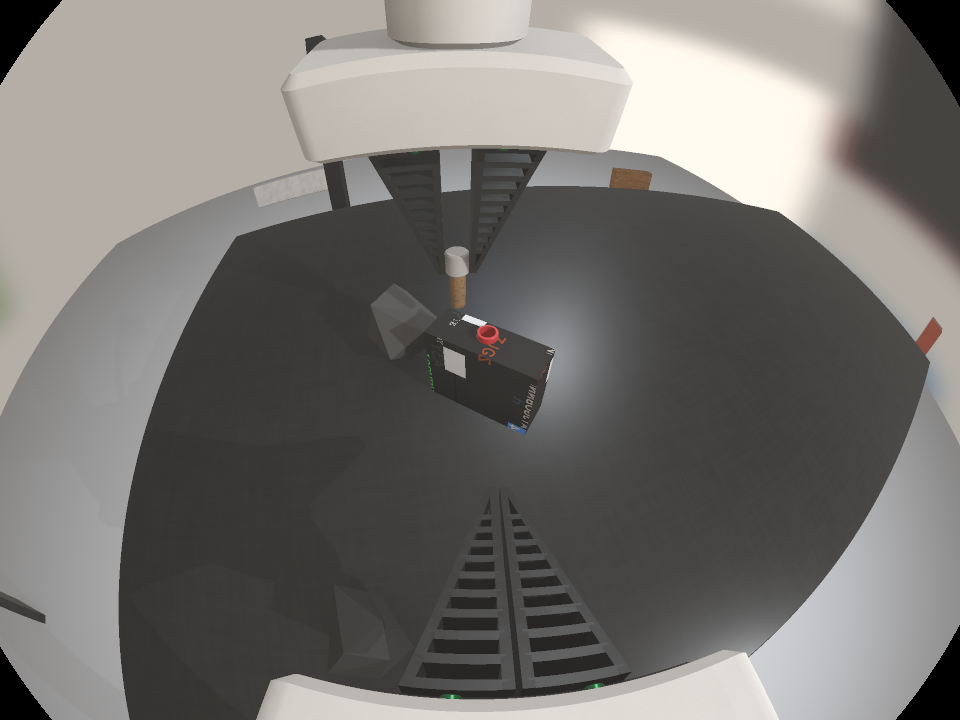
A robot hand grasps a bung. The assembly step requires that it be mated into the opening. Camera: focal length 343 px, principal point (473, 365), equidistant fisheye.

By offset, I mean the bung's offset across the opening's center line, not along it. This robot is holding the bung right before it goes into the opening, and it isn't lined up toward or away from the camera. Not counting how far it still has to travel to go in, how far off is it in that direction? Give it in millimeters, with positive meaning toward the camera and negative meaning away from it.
-21 mm
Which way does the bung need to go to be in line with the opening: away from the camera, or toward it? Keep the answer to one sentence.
It needs to go toward the camera.
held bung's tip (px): (458, 304)
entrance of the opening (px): (487, 331)
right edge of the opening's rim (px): (496, 331)
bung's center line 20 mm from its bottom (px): (457, 281)
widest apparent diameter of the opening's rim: 17 px
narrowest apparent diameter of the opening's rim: 11 px
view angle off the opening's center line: 47°
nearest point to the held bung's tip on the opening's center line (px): (488, 323)
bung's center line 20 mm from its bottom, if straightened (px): (457, 281)
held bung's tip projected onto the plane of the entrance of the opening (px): (458, 312)
